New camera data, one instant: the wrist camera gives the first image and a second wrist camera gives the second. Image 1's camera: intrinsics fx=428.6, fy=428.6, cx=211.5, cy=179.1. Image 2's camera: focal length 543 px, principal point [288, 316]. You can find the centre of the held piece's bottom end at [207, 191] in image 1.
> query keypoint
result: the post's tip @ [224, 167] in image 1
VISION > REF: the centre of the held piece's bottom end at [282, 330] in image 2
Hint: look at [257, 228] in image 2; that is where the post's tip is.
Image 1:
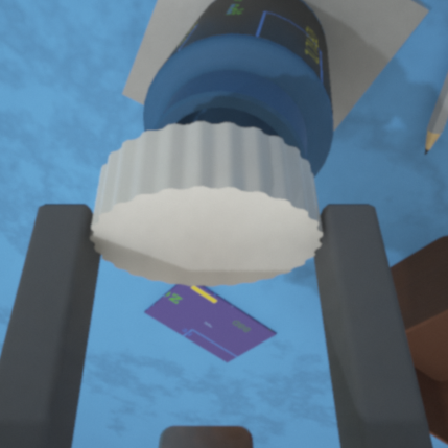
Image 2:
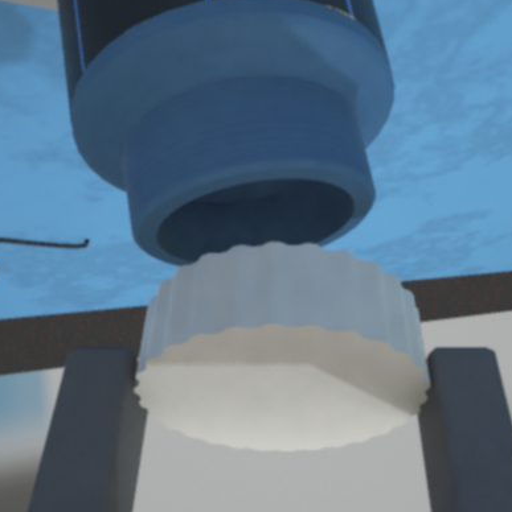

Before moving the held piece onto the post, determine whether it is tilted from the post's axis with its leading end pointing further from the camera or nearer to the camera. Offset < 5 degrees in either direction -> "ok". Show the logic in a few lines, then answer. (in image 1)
If it were straight, the held piece would be seen about 39° from end-on
It's seen about 58° from end-on
Its tail end leans 58 - 39 = 19° further from the camera, so its leading end points nearer to the camera
Answer: Nearer
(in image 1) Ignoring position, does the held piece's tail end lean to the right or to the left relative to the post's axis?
Right
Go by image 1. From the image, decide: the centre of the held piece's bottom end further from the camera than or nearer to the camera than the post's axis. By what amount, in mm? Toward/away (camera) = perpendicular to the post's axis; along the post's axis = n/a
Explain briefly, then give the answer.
Image 1: leading end at [207, 191], post at [224, 167]
Image 2: leading end at [282, 330], post at [257, 228]
Let g be the gap along the axis, d the offset away from image 1's camera, and s the offset to the right in image 1
s ≈ -2.7 mm
In image 1 it looks 7.3 mm out along the axis: 0.57 g + 0.82 d + 0.01 s = 7.3
In image 2 it looks 21.4 mm out along the axis: 0.92 g - 0.37 d - 0.09 s = 21.4
Solving: g = 20.8 mm, d = -5.5 mm
Answer: Nearer, 5.5 mm
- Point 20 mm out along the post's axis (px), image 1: [212, 207]
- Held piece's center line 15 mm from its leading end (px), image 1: [206, 243]
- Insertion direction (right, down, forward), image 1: [0.19, -0.58, 0.80]
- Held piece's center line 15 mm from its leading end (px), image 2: [282, 397]
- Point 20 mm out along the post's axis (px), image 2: [275, 322]
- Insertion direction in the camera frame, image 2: [-0.19, -0.96, 0.22]
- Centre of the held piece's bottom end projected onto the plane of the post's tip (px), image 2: [265, 237]
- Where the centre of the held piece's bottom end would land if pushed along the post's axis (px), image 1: [220, 149]
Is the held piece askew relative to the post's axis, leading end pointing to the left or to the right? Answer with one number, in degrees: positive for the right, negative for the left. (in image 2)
10
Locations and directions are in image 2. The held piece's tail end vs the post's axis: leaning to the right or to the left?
Left
